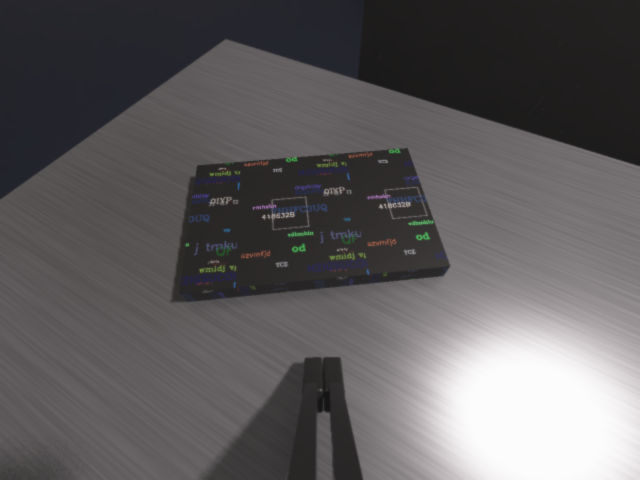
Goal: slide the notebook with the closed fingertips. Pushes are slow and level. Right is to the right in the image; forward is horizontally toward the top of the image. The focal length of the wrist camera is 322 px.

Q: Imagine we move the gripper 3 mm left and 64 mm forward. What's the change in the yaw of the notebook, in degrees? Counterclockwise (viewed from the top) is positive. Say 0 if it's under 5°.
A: 0

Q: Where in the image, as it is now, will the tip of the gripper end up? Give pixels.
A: (317, 246)
